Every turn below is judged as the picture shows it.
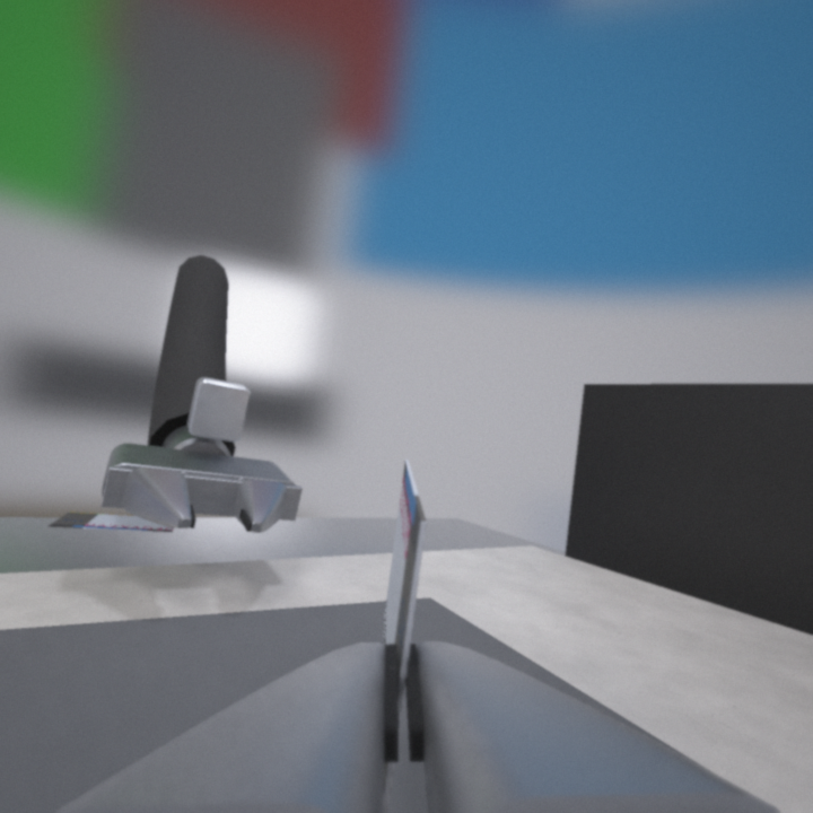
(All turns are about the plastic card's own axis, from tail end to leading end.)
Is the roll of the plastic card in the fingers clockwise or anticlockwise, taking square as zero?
Clockwise

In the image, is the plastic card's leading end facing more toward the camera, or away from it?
Away

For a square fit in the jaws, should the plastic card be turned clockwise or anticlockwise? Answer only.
Anticlockwise
